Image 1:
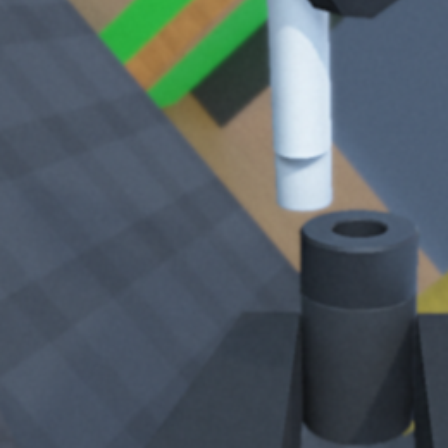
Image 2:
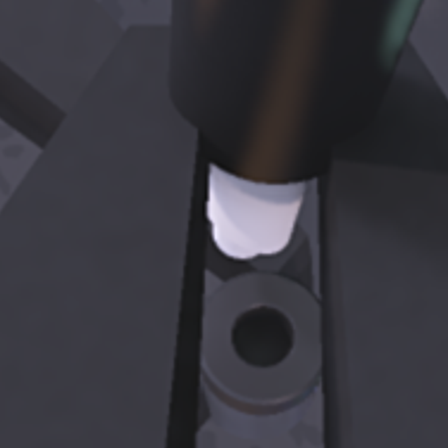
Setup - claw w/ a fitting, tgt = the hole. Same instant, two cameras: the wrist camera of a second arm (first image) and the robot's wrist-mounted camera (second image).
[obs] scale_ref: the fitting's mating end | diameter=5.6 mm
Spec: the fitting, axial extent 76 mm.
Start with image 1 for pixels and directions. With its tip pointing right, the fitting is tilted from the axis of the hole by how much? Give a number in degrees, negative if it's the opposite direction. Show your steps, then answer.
Tip at [304, 202]
10 mm back along its center line: [301, 105]
If it were straight, that would be at [302, 106]
The difference has a component of 1.9 px left
At about 10.11 px/mm, that's 1.9 / 10.11 = 0.2 mm
Its rear end leans asin(0.2 / 10) = 1° that way, so its tip points right
Final answer: 1
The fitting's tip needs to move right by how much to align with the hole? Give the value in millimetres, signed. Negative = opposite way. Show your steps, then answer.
Tip at [304, 202], hole at [359, 227]
Gap along the axis ≈ 5.3 mm
Pushed straight in, it lands at [304, 251]
Its miss has a component of 54.5 px left
Scale that way ≈ 9.33 px/mm
Offset = 54.5 / 9.33 = 5.8 mm
Final answer: 5.8
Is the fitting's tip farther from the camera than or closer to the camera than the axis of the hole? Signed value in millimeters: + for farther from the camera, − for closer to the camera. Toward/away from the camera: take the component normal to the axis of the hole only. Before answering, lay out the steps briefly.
Tip at [304, 202], hole at [359, 227]
Gap along the axis ≈ 5.3 mm
Pushed straight in, it lands at [304, 251]
Its miss has a component of 24.0 px closer to the camera
Scale that way ≈ 3.24 px/mm
Offset = 24.0 / 3.24 = 7.4 mm
Final answer: -7.4
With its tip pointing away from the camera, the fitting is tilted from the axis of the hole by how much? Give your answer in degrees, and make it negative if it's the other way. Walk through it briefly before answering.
Tip at [304, 202]
10 mm back along its center line: [301, 105]
If it were straight, that would be at [302, 106]
The difference has a component of 0.8 px farther from the camera
At about 2.49 px/mm, that's 0.8 / 2.49 = 0.3 mm
Its rear end leans asin(0.3 / 10) = 2° that way, so its tip points closer to the camera
Final answer: -2
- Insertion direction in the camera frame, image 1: [-0.01, 0.91, 0.42]
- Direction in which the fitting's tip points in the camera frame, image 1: [0.01, 0.92, 0.40]
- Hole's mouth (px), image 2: [263, 335]
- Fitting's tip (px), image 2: [242, 230]
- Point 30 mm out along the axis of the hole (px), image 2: [276, 260]
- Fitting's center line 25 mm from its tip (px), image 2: [259, 151]
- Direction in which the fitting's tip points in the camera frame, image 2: [-0.08, 0.35, 0.93]
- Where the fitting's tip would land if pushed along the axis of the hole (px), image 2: [241, 244]
